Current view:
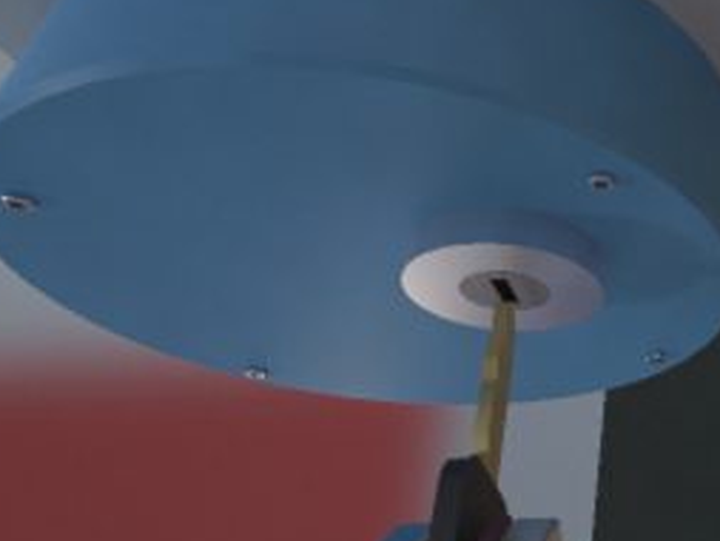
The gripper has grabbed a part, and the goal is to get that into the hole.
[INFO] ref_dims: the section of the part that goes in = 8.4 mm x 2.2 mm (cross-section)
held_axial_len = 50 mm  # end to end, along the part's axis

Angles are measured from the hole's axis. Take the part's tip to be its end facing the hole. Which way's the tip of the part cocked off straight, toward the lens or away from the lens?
Away

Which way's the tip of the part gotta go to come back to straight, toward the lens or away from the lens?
Toward

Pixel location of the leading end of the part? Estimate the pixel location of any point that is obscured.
(505, 306)

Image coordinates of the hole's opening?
(505, 291)

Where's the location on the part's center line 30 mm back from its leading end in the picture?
(478, 495)

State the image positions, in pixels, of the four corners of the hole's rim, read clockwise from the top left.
(488, 279), (506, 278), (520, 303), (504, 303)

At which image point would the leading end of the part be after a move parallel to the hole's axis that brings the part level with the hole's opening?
(508, 287)
